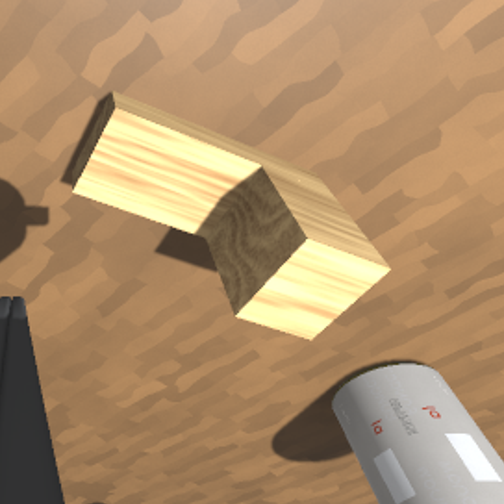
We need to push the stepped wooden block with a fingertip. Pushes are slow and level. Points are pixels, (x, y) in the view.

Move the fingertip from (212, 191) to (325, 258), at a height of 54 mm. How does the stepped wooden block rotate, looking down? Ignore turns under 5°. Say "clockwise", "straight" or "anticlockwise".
clockwise

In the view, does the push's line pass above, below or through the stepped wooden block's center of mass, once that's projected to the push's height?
Above it
